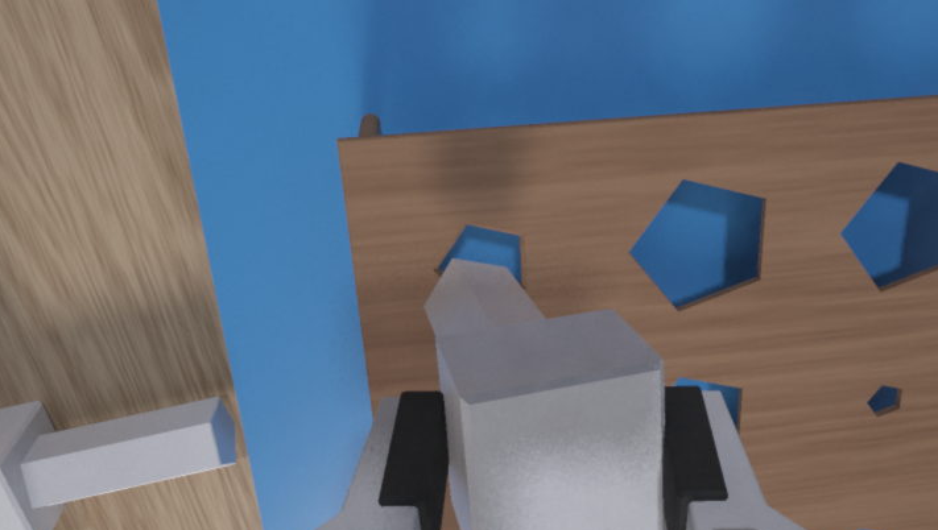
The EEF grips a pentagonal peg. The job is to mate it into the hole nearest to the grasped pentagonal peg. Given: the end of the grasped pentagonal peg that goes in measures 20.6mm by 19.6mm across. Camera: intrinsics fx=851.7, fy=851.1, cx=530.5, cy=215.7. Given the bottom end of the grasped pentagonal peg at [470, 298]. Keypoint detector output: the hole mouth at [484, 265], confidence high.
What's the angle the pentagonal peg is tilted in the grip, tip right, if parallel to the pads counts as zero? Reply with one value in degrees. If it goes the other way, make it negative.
-16
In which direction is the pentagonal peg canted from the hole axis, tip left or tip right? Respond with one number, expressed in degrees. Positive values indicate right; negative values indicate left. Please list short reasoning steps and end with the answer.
Tip at [470, 298]
50 mm back along its center line: [527, 397]
If it were straight, that would be at [489, 431]
The difference has a component of 43.4 px right
At about 5.79 px/mm, that's 43.4 / 5.79 = 7.5 mm
Its back end leans asin(7.5 / 50) = 9° that way, so its tip points left
Answer: -9
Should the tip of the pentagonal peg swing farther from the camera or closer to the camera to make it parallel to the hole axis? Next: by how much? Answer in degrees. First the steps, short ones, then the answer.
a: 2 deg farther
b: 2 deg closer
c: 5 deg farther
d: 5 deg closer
If it were straight, the pentagonal peg would be seen about 28° from end-on
It's seen about 23° from end-on
Its back end leans 28 - 23 = 5° closer to the camera, so its tip points farther from the camera
Answer: d
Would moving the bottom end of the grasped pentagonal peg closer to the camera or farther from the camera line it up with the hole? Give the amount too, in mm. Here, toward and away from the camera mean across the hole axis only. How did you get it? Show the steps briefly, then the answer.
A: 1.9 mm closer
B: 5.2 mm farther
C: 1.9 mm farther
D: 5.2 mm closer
Tip at [470, 298], hole at [484, 265]
Gap along the axis ≈ 12.0 mm
Pushed straight in, it lands at [467, 275]
Its miss has a component of 7.0 px farther from the camera
Scale that way ≈ 3.75 px/mm
Offset = 7.0 / 3.75 = 1.9 mm
Answer: A
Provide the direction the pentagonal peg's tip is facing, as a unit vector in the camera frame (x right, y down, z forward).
[-0.26, -0.25, 0.93]
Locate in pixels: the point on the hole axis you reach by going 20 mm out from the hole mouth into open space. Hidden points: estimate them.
[491, 304]
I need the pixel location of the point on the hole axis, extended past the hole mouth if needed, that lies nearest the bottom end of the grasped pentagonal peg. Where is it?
[488, 287]
